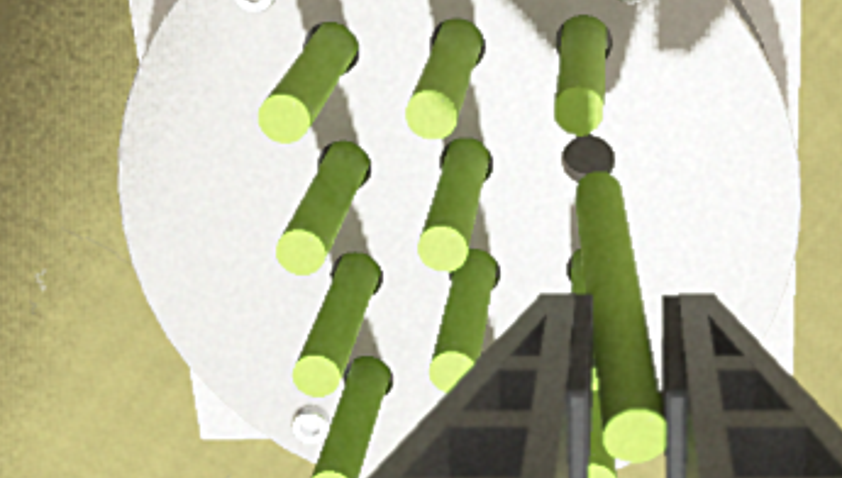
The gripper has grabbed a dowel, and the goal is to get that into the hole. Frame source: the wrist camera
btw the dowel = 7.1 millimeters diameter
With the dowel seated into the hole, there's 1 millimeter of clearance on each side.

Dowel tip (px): (598, 193)
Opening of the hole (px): (588, 160)
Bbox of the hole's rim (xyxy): [560, 134, 615, 185]
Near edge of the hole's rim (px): (589, 134)
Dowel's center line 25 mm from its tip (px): (612, 285)
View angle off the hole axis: 21°
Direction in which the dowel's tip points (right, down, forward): [-0.09, -0.46, 0.88]
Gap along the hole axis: 26.8 mm
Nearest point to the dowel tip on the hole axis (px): (584, 226)
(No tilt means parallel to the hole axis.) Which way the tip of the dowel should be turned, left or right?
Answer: It should be turned to the right.
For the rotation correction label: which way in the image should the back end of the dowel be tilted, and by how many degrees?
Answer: Left, 5°
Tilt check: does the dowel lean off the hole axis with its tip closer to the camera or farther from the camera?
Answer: Closer
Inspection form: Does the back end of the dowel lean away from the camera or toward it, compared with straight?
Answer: The back end leans 5° away from the camera.
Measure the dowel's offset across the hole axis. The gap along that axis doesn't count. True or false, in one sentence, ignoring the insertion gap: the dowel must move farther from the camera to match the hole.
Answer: True, it must move farther from the camera.
